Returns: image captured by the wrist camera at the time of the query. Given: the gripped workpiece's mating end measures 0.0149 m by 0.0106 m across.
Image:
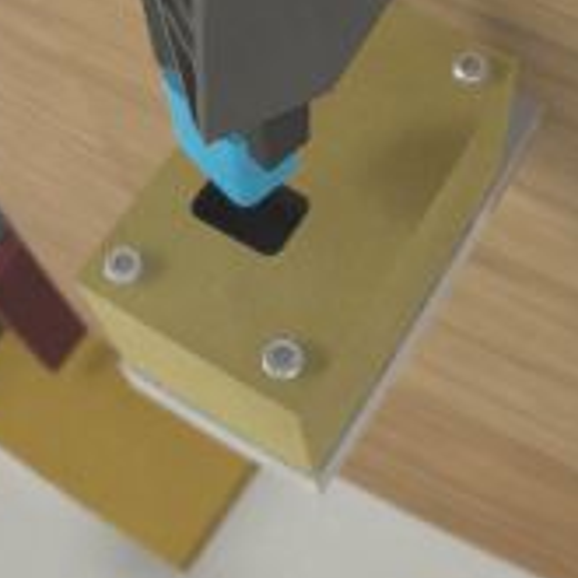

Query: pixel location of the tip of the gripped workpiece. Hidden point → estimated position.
[238, 153]
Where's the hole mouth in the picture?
[249, 206]
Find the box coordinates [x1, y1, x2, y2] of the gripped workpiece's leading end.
[176, 99, 301, 211]
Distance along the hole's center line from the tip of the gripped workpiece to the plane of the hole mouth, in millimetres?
10.6 mm
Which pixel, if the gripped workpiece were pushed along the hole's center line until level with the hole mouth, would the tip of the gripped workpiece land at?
[247, 190]
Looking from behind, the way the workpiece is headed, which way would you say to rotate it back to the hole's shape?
Counterclockwise.
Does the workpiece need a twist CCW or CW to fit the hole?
It needs a 16° twist CCW.
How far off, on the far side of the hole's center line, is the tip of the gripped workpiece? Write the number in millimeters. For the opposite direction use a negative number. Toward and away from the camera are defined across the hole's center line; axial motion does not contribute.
2.6
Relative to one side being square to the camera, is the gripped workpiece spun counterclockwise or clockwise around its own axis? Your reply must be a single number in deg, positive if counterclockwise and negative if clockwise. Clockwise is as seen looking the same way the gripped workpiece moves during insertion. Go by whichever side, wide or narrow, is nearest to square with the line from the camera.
34
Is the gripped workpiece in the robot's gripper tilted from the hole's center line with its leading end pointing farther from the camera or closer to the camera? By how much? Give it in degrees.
farther, 2°
